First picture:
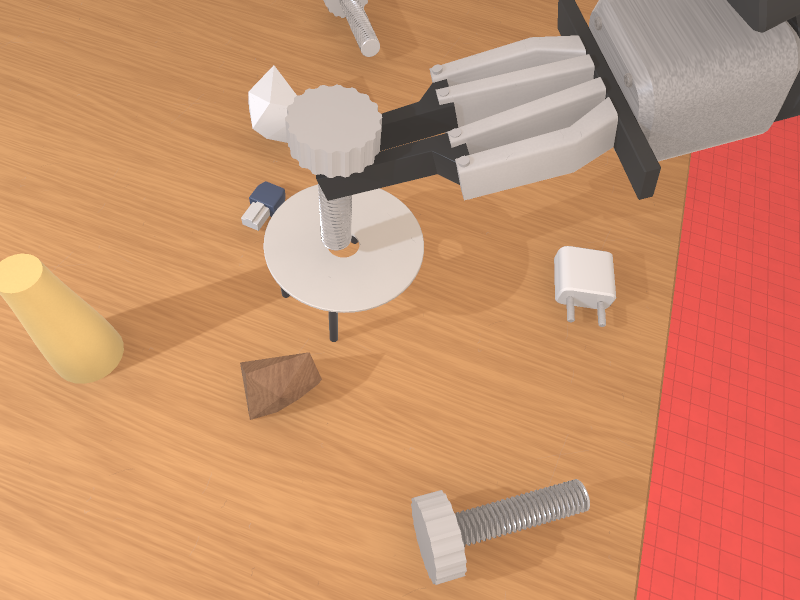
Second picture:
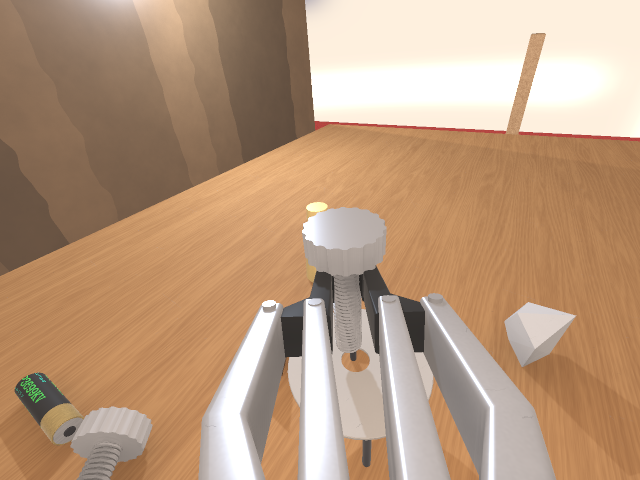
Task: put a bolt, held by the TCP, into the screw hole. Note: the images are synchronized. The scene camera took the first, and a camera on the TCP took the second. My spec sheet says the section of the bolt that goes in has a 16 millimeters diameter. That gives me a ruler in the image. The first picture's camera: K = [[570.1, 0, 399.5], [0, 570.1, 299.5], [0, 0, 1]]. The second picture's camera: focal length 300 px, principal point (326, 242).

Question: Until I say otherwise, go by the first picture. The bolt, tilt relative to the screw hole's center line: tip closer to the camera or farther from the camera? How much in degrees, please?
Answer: 0°

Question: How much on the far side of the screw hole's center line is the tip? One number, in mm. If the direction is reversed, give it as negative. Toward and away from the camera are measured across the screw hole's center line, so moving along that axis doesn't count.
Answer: -4

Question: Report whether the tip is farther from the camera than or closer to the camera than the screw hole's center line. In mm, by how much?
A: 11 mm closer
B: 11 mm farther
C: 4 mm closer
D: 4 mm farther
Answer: C

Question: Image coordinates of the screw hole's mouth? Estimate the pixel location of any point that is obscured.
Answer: (343, 244)

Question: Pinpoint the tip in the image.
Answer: (336, 238)

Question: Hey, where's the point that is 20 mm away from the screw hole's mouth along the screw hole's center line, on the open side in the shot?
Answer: (343, 221)

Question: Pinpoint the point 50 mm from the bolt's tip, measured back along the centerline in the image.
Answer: (335, 172)

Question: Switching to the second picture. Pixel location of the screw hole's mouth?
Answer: (355, 359)

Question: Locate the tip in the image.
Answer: (348, 342)

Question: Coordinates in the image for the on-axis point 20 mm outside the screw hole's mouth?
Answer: (355, 337)

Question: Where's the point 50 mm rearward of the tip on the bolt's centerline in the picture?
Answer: (346, 279)

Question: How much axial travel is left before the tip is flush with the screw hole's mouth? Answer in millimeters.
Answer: 10 mm

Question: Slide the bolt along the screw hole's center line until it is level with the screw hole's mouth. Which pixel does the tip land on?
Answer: (349, 353)

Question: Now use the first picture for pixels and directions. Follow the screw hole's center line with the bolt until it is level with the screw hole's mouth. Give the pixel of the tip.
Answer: (336, 250)

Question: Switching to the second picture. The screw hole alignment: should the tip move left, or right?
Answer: Right

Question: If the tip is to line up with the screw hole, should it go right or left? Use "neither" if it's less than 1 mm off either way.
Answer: Right

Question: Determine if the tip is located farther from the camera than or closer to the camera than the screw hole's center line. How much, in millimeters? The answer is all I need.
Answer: Farther, 4 mm

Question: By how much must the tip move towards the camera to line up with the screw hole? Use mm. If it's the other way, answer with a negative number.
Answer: 4
